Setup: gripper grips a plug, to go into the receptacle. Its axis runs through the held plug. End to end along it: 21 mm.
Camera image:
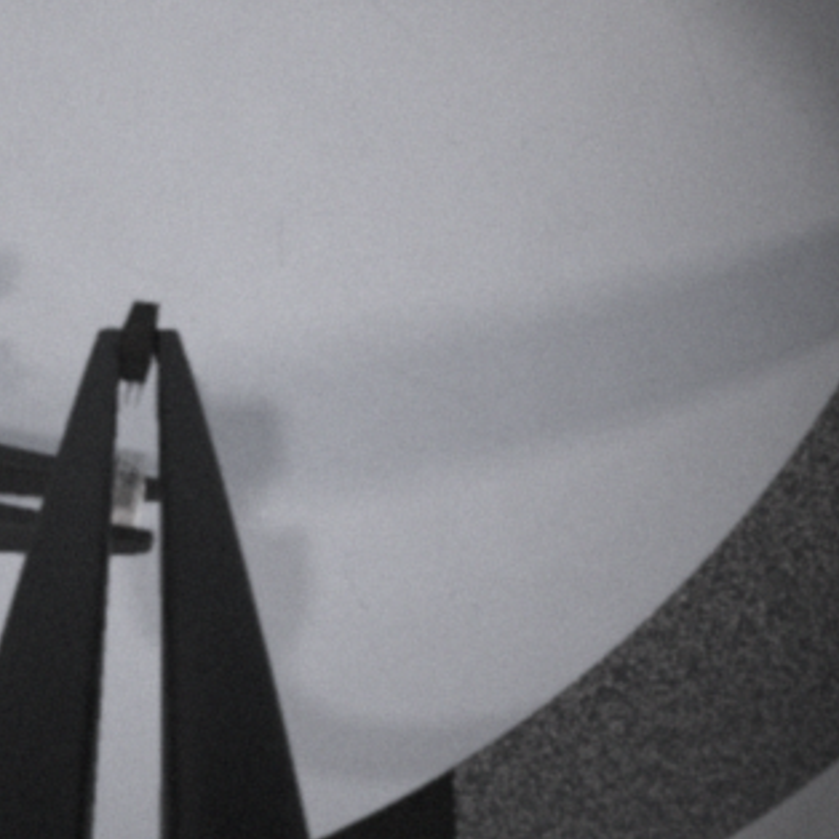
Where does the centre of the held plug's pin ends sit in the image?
(135, 393)

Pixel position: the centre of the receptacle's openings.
(128, 467)

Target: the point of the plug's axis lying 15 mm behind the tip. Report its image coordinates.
(139, 337)

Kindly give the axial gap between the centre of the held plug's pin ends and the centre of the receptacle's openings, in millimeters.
20

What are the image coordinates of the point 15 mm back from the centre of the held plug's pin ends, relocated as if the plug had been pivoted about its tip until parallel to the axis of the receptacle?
(139, 337)

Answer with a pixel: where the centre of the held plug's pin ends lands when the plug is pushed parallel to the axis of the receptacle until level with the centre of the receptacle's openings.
(129, 458)

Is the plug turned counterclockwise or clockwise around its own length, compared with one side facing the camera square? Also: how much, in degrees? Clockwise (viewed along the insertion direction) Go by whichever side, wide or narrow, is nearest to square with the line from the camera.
7.7° clockwise

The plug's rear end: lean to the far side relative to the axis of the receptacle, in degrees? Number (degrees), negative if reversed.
0.0

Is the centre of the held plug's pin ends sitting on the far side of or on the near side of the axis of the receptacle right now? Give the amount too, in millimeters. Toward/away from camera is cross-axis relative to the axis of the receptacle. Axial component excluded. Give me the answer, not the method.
4 mm to the far side

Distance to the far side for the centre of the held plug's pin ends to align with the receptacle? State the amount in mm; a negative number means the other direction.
-4
